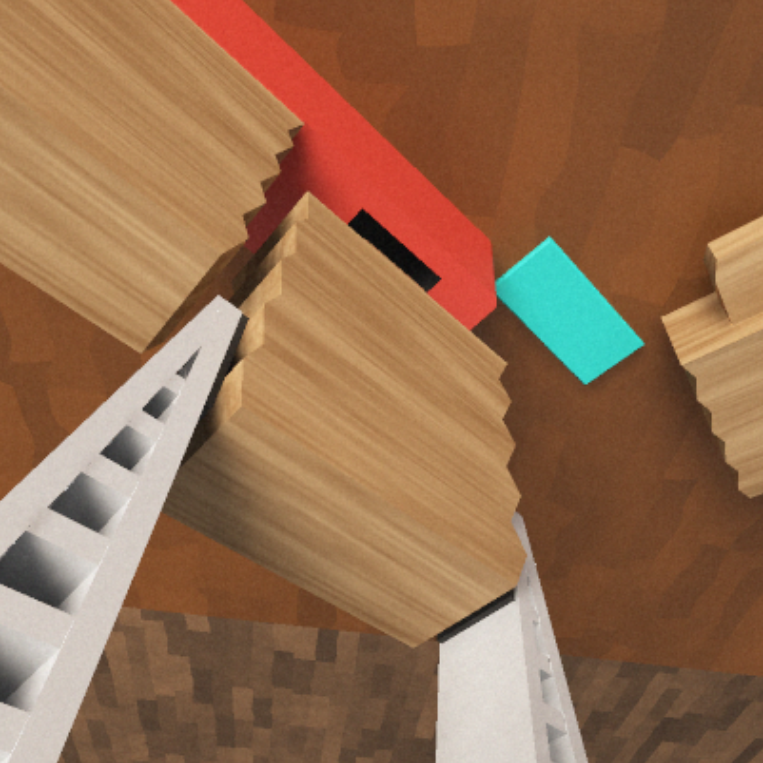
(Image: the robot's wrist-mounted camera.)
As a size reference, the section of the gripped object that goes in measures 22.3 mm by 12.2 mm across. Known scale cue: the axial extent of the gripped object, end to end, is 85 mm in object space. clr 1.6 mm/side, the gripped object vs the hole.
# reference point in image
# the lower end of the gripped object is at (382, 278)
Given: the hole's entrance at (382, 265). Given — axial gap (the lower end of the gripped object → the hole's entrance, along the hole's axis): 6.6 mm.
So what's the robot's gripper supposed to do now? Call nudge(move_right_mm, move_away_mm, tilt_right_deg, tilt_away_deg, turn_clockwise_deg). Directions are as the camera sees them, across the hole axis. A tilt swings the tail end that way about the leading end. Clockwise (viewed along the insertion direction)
nudge(-0.3, 0.2, 0, 0, 0)
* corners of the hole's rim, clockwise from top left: (362, 207), (441, 278), (400, 317), (321, 252)
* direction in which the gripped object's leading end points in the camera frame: [0.00, -0.67, 0.74]
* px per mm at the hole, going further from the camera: 3.8
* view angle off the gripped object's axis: 27.8°
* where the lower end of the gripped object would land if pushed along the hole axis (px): (384, 265)
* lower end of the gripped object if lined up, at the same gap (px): (380, 278)
